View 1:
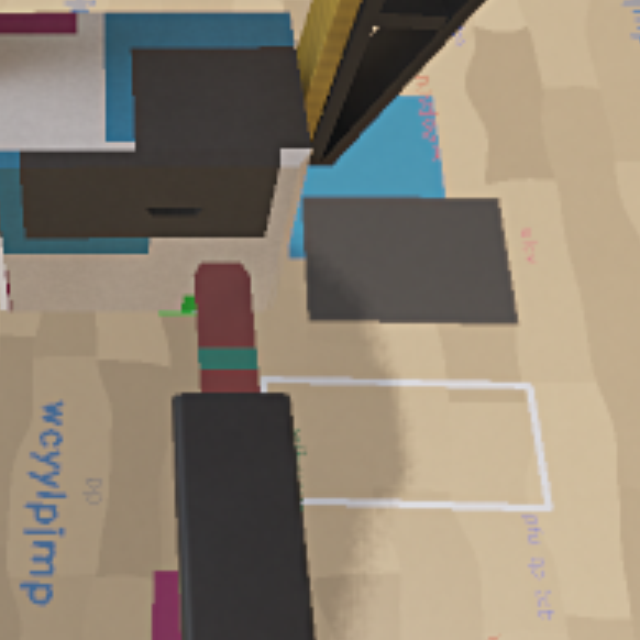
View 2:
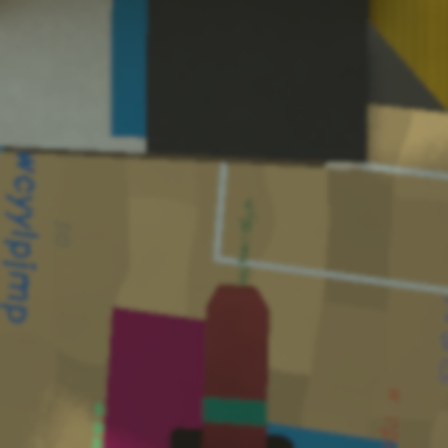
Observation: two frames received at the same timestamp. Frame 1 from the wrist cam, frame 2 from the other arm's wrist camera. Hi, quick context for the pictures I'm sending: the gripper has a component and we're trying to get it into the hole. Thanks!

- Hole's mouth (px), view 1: (174, 211)
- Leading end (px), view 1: (220, 264)
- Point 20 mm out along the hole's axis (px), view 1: (185, 382)
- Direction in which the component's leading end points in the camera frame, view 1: [0.00, -0.86, 0.50]
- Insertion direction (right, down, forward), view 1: [0.00, -0.82, 0.57]
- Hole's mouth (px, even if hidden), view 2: (189, 115)
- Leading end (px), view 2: (237, 288)
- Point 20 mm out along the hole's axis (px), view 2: (187, 349)
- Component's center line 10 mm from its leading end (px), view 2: (234, 405)
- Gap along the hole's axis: 10.7 mm
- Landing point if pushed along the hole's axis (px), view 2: (238, 153)
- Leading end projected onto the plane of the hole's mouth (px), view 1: (212, 176)
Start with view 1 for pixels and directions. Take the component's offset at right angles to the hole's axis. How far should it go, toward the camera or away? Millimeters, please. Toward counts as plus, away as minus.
-4.9 mm
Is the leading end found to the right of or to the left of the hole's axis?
Right
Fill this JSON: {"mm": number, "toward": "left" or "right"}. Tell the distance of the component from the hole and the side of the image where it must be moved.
{"mm": 4.0, "toward": "left"}
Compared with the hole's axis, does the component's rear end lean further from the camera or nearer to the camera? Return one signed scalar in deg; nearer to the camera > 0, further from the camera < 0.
-4.4
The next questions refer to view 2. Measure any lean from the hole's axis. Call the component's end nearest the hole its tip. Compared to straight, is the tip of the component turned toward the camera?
Yes
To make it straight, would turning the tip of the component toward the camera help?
No
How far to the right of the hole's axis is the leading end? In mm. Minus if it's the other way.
+4.0
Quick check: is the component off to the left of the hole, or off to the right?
It's off to the right.
